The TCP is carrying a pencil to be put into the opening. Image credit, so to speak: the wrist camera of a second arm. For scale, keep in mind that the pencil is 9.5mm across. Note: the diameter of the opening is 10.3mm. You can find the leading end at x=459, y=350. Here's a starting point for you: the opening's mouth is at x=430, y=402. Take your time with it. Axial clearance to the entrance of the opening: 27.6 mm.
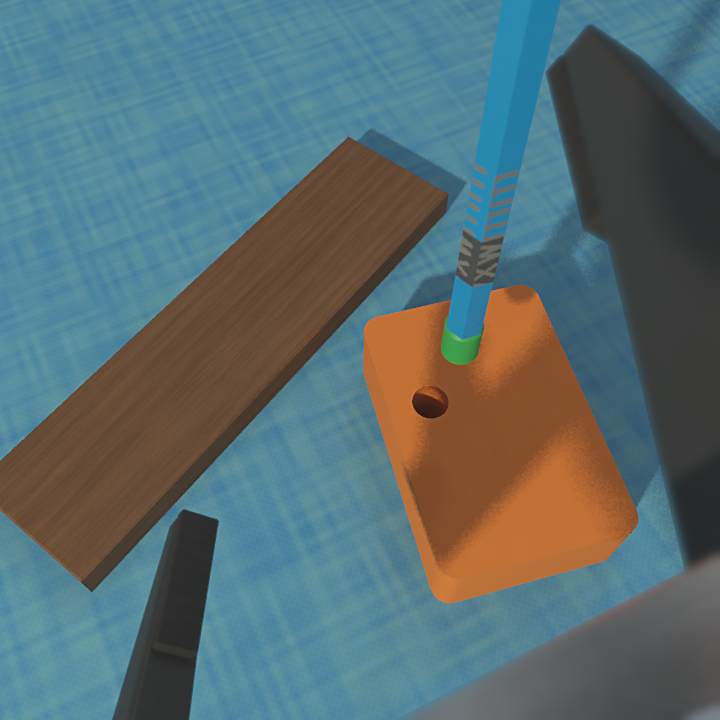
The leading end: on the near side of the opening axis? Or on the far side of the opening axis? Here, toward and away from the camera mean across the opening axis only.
far side
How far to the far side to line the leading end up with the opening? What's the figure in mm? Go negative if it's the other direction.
-2
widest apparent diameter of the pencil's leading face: 30 px
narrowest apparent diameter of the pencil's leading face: 25 px
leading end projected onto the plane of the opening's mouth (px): x=448, y=400
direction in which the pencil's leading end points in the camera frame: [0.00, 0.50, 0.87]
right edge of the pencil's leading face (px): x=473, y=353
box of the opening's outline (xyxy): [412, 386, 448, 418]
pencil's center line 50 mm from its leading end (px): x=485, y=223
